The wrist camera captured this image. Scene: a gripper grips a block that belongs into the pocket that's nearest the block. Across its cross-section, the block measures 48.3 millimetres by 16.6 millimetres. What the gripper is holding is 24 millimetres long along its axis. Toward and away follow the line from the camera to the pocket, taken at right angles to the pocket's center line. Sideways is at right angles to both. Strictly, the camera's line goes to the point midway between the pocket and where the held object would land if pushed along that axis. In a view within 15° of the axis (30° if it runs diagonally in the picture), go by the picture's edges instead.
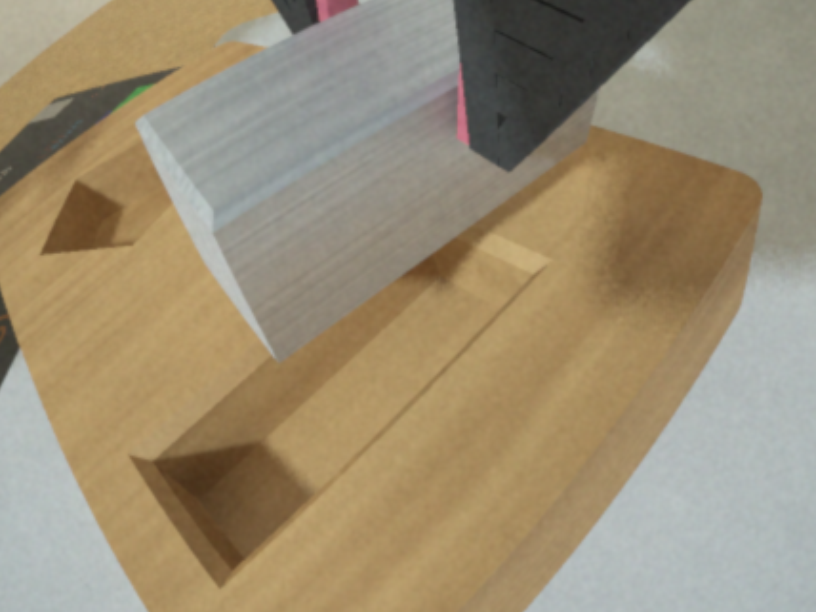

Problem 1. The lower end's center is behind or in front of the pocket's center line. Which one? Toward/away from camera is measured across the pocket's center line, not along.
behind

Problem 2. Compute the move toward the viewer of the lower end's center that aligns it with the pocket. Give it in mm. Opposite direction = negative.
8.2

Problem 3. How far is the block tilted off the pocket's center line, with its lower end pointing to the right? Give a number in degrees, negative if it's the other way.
-7

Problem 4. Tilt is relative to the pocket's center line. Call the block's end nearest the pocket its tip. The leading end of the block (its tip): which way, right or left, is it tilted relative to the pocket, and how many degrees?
Left, 7°

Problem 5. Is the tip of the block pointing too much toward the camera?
No

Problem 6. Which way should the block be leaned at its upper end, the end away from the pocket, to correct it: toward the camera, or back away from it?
Back away from it

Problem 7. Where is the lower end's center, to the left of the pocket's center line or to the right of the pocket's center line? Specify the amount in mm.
right, 16.3 mm

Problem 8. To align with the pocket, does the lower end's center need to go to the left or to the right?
left

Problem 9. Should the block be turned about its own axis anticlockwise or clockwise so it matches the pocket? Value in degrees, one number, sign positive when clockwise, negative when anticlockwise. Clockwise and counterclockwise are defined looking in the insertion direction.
-7

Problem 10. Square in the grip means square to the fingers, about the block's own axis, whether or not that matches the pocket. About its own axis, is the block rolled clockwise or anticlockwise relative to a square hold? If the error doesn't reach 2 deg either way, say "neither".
clockwise

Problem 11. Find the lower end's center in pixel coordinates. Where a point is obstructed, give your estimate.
(407, 201)

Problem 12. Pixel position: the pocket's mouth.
(334, 363)

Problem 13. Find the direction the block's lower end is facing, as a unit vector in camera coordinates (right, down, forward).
[-0.01, 0.59, 0.81]

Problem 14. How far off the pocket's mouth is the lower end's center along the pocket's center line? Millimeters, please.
12.4 mm

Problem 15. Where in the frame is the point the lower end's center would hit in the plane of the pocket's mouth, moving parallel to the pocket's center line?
(430, 271)
